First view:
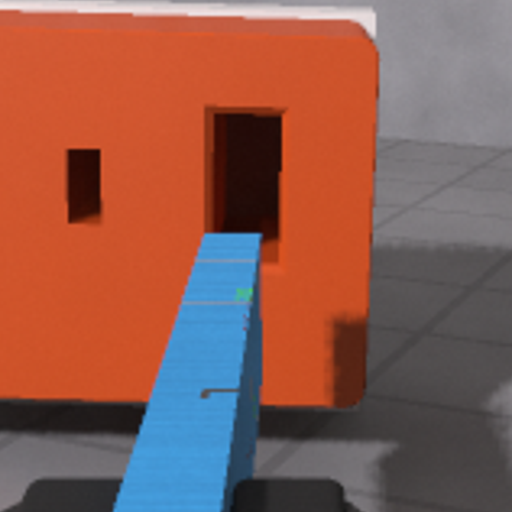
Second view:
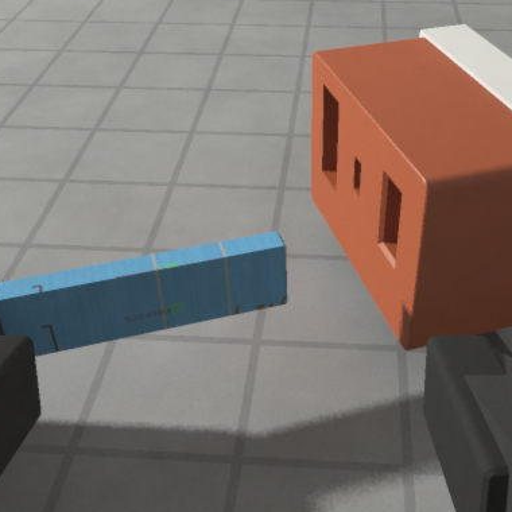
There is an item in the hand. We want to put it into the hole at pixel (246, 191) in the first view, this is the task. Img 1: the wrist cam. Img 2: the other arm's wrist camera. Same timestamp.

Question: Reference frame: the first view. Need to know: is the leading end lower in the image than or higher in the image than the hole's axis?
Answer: Lower
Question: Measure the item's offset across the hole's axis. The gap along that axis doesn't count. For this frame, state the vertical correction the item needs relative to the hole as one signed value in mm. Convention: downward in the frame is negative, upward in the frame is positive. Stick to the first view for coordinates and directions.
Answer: +8.9 mm
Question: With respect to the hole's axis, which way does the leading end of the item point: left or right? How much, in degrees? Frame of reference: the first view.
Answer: 0°
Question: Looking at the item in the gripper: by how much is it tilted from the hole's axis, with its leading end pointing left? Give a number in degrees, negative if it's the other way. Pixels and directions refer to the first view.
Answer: 0
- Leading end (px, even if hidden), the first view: (234, 306)
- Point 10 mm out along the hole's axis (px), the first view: (243, 205)
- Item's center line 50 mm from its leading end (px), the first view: (205, 457)
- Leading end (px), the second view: (283, 267)
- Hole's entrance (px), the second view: (389, 220)
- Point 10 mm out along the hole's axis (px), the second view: (353, 227)
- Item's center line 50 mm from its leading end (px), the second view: (86, 306)
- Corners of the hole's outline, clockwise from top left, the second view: (384, 175), (399, 194), (393, 263), (379, 243)
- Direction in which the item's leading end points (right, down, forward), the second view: [0.95, -0.19, 0.23]
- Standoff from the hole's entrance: 28.7 mm
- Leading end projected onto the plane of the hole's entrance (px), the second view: (386, 247)
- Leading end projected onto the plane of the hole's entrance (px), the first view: (243, 252)
